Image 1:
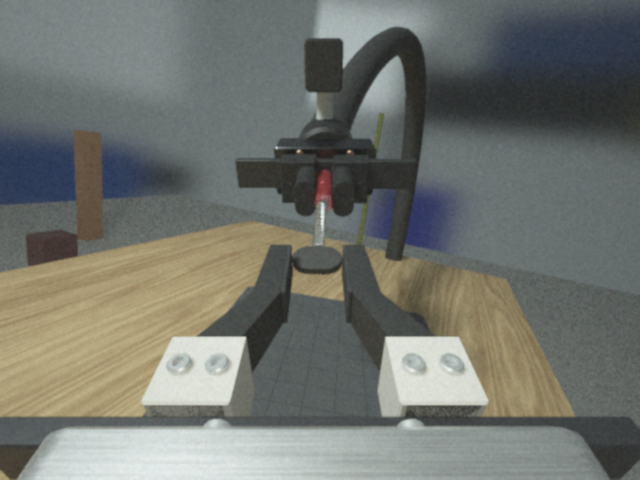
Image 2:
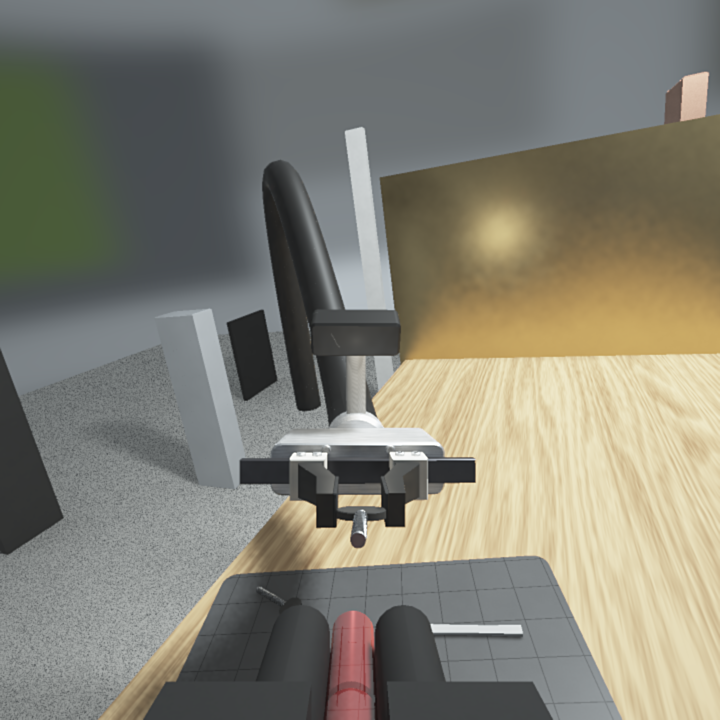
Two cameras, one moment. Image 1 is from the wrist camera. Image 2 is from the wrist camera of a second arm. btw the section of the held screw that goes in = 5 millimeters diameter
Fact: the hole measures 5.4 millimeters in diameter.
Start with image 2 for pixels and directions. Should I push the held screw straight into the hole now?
Not yet. Swing the held screw's back end 8° closer to the camera, pivoting on its tip. Move the held screw 1 mm left and 11 mm farther from the camera. Then guide it straight in.
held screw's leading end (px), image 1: [321, 206]
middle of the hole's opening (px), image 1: [324, 205]
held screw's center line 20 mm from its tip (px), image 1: [319, 232]
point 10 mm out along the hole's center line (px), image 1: [323, 213]
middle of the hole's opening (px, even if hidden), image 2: [353, 630]
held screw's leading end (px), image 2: [358, 540]
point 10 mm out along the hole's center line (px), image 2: [353, 606]
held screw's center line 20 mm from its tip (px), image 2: [359, 524]
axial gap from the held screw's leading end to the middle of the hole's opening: 25 mm
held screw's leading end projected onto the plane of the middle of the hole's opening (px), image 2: [357, 584]
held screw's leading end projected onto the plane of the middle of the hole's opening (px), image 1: [322, 186]
